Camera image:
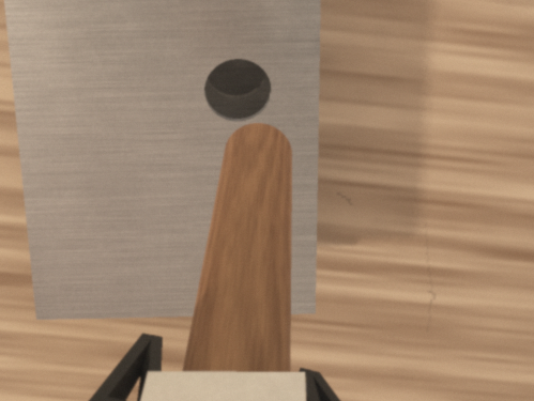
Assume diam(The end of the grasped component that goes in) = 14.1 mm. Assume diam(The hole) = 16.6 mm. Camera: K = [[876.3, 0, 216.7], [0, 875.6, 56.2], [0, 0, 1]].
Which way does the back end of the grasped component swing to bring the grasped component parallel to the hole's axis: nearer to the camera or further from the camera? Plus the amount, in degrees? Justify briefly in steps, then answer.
If it were straight, the grasped component would be seen about 25° from end-on
It's seen about 24° from end-on
Its back end leans 25 - 24 = 1° nearer to the camera, so its tip points further from the camera
Final answer: further, 1°
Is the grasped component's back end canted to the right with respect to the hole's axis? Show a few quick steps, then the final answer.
Tip at (258, 151)
50 mm back along its center line: (245, 282)
If it were straight, that would be at (275, 286)
The difference has a component of 29.1 px to the left
At about 6.45 px/mm, that's 29.1 / 6.45 = 4.5 mm
Its back end leans asin(4.5 / 50) = 5° that way, so its tip points to the right
Final answer: no
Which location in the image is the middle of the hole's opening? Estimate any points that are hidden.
(237, 90)
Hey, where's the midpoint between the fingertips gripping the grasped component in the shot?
(226, 369)
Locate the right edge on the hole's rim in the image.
(271, 87)
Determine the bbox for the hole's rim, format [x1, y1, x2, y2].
[204, 59, 270, 121]
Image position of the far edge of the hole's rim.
(241, 121)
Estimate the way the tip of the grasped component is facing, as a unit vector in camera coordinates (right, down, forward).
[0.09, -0.30, 0.95]
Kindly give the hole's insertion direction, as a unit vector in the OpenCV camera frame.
[-0.01, -0.31, 0.95]
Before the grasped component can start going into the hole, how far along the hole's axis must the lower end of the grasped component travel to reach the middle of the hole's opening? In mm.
35.8 mm
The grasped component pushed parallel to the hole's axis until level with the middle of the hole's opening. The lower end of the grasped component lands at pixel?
(251, 91)
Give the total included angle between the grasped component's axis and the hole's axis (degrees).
5°
